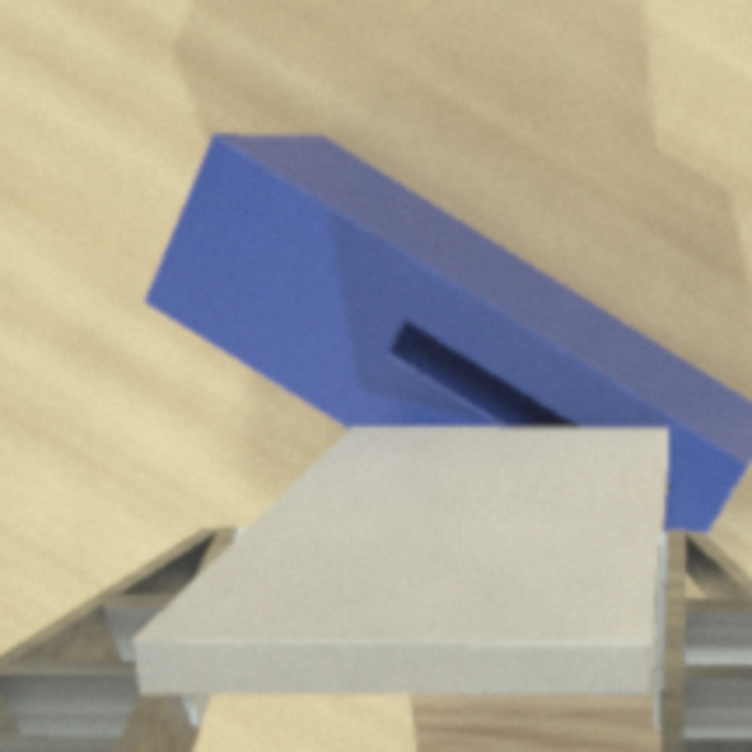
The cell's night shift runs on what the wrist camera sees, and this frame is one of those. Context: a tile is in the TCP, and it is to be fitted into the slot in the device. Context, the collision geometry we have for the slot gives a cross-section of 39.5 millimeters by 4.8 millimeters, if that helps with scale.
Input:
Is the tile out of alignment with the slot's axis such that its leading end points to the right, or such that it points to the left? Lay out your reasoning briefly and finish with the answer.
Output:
Leading end at (511, 444)
50 mm back along its center line: (444, 573)
If it were straight, that would be at (345, 556)
The difference has a component of 94.0 px to the right
At about 10.37 px/mm, that's 94.0 / 10.37 = 9.1 mm
Its back end leans asin(9.1 / 50) = 10° that way, so its leading end points to the left
Answer: left
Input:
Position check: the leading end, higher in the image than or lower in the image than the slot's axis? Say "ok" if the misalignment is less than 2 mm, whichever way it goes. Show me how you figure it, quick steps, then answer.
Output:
Leading end at (511, 444), slot at (528, 419)
Gap along the axis ≈ 3.7 mm
Pushed straight in, it lands at (520, 438)
Its miss has a component of 20.0 px toward the bottom of the picture
Scale that way ≈ 7.73 px/mm
Offset = 20.0 / 7.73 = 2.6 mm
Answer: lower
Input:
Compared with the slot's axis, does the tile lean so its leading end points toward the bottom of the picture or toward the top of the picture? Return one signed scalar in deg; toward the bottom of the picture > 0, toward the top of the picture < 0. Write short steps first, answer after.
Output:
Leading end at (511, 444)
50 mm back along its center line: (444, 573)
If it were straight, that would be at (345, 556)
The difference has a component of 15.7 px toward the bottom of the picture
At about 10.47 px/mm, that's 15.7 / 10.47 = 1.5 mm
Its back end leans asin(1.5 / 50) = 2° that way, so its leading end points toward the top of the picture
Answer: -2
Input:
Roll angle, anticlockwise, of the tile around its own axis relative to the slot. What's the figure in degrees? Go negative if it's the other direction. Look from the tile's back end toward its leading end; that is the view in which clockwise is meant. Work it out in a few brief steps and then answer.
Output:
Across its leading end, its midline runs from (354, 443) to (667, 446)
Matched to the slot, that would run from (369, 367) to (647, 519)
So it's rolled about 30° anticlockwise
Answer: 30
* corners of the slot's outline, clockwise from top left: (403, 320), (669, 485), (651, 516), (387, 353)
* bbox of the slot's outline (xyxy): [387, 320, 669, 516]
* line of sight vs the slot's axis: 20°
